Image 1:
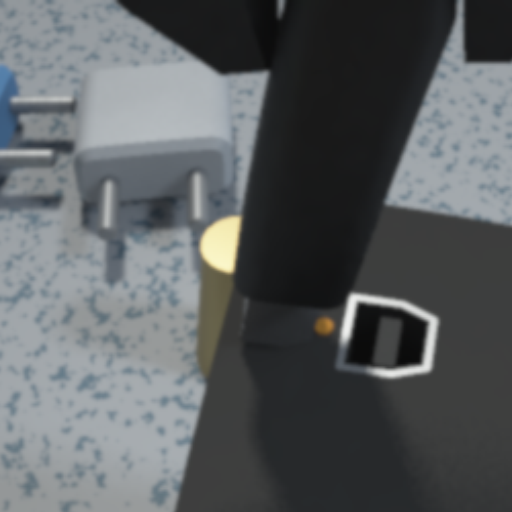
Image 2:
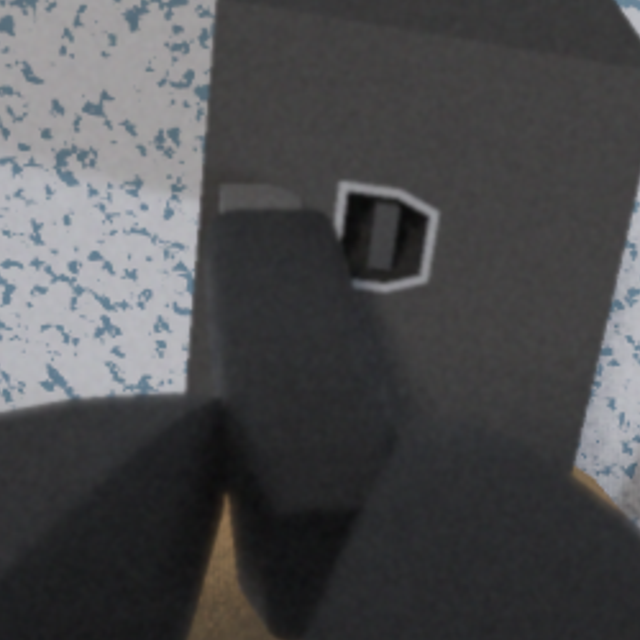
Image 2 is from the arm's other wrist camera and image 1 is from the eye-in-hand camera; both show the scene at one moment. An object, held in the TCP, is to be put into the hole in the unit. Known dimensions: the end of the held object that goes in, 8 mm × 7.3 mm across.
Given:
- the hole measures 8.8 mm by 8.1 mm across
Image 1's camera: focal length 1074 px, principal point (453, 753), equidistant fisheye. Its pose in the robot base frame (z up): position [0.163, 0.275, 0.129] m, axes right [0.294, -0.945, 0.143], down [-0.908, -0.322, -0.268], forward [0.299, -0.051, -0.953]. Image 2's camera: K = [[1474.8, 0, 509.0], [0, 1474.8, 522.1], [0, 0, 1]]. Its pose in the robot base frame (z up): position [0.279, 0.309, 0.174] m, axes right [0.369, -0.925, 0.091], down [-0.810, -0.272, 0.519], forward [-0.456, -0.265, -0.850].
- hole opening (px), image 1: (388, 337)
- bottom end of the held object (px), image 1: (278, 314)
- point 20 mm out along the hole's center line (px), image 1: (409, 205)
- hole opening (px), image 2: (383, 240)
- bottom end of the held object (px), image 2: (260, 222)
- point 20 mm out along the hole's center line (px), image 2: (387, 325)
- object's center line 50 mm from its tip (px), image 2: (323, 546)
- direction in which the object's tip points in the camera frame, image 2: [-0.22, -0.59, 0.78]
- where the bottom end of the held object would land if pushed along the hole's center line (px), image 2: (260, 219)
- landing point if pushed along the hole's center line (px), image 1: (278, 319)

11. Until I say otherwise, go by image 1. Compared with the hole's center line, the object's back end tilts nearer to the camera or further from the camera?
nearer

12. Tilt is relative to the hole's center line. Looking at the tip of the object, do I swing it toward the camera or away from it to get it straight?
Toward

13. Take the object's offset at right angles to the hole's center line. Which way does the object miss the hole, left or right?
left

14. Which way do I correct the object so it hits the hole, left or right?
right

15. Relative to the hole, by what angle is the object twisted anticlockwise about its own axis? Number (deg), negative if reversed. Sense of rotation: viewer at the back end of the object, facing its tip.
6

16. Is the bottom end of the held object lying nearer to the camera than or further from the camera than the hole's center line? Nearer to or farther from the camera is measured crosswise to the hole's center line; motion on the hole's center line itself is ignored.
further

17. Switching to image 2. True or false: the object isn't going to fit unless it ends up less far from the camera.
False

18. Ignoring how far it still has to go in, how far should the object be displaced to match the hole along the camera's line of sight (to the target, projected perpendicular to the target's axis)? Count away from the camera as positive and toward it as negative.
+1 mm
